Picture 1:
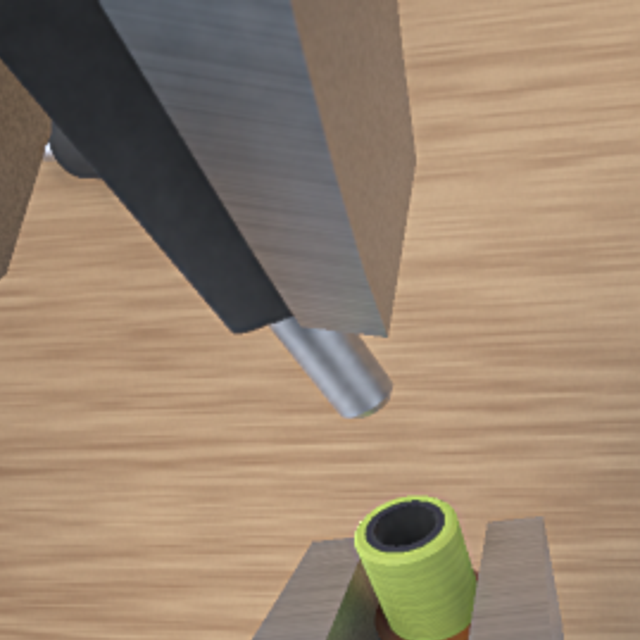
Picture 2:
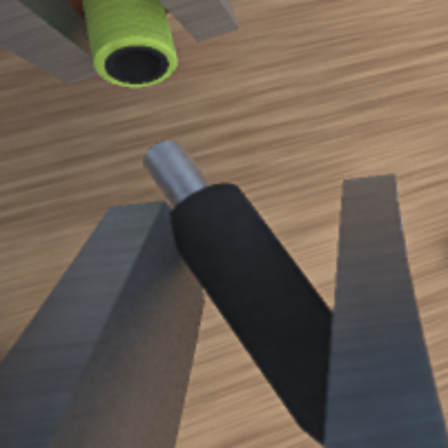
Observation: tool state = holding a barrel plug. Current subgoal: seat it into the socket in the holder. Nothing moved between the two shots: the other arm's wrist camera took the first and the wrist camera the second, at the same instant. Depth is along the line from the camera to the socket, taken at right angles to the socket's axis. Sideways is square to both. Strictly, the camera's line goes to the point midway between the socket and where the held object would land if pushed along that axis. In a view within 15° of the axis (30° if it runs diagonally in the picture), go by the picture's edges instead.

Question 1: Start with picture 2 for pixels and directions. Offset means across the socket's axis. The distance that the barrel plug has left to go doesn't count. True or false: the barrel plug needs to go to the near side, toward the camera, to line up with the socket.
True
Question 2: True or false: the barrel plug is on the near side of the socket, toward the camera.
False
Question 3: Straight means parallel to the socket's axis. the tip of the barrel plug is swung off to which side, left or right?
left
